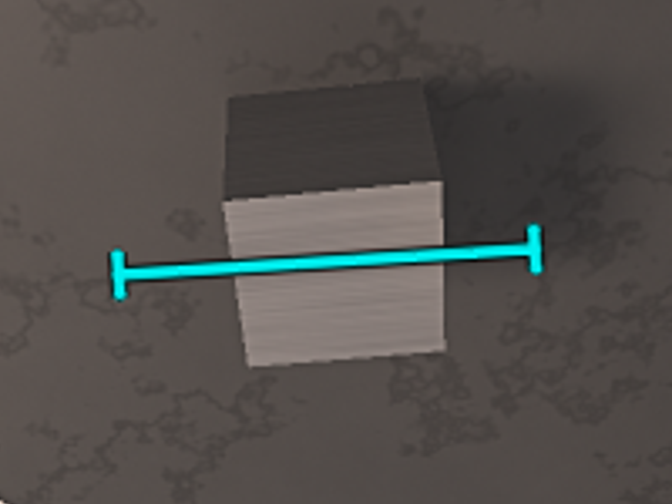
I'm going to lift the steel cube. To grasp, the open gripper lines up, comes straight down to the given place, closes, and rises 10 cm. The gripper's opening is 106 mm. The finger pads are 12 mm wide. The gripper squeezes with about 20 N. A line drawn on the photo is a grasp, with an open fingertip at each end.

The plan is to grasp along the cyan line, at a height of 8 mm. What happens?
It's held firmly, and lifts cleanly.
